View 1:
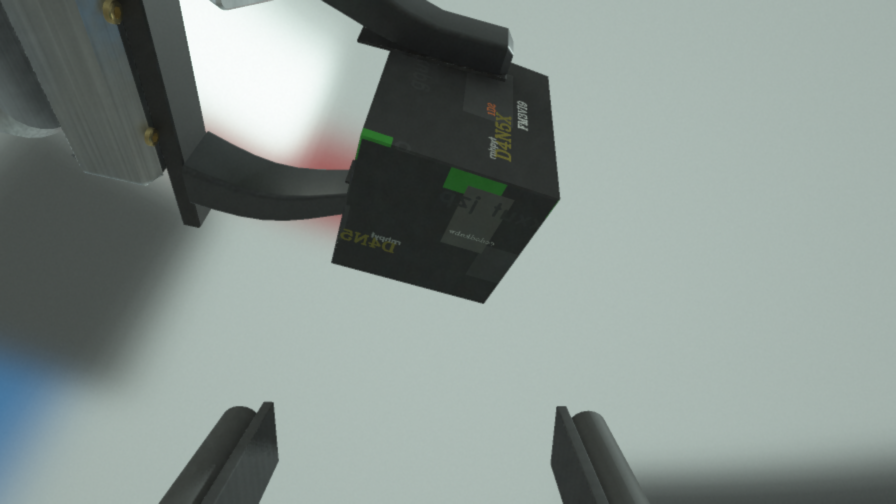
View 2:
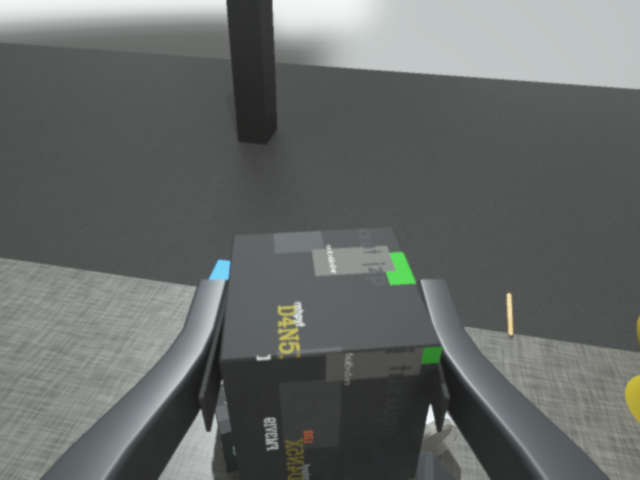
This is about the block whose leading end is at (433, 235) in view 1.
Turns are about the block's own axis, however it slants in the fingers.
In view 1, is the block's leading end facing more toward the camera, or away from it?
toward

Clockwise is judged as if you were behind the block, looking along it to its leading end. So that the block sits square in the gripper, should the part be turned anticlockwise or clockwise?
clockwise

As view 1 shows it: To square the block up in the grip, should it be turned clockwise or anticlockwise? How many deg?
5° anticlockwise

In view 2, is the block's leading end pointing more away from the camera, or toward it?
away

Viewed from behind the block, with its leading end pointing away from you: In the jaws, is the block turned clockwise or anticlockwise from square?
anticlockwise
